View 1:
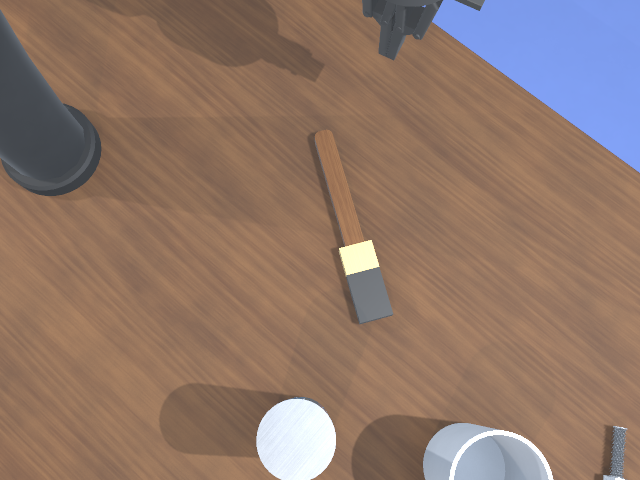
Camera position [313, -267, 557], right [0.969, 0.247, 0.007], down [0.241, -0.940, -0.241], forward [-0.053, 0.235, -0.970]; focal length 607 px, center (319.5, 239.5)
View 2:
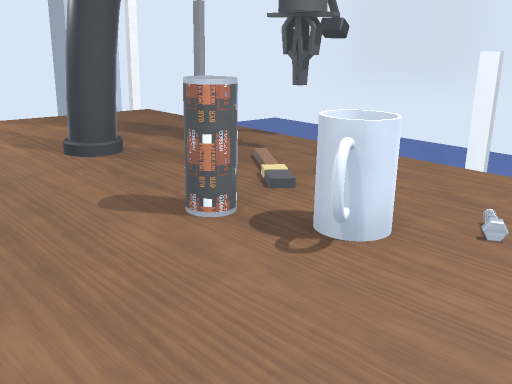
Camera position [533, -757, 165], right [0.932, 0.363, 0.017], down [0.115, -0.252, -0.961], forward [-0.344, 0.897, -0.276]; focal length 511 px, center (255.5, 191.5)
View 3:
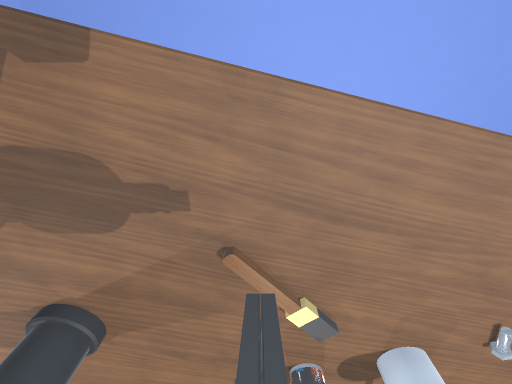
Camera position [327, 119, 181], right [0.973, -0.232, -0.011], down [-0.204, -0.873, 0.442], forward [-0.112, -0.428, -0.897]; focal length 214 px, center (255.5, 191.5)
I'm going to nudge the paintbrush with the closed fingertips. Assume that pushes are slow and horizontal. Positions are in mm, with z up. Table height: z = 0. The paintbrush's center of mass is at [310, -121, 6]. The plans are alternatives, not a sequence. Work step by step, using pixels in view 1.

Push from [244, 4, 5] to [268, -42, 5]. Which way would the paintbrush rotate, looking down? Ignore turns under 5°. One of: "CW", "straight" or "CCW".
Center of mass: [351, 234]
Path: [315, 101] to [328, 148]
The line of the push goes through the center of mass.
That leaves almost no lever to turn it.
Answer: straight

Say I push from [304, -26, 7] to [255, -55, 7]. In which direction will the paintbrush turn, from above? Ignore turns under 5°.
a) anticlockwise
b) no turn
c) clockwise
Center of mass: [351, 234]
Path: [368, 141] to [311, 157]
Looking along the push, its line passes 85 mm right of the center of mass.
Pushing on the right turns it counterclockwise.
Answer: a
